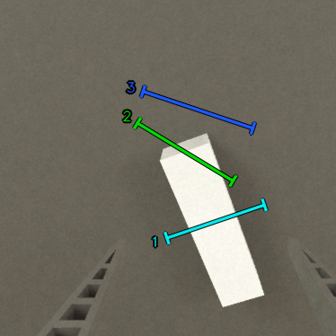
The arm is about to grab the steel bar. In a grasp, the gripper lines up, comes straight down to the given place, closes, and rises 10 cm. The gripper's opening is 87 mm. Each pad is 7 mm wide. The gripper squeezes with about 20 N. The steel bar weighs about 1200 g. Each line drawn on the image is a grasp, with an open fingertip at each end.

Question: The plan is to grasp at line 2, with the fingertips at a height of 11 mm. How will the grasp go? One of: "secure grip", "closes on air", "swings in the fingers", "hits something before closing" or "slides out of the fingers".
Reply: slides out of the fingers
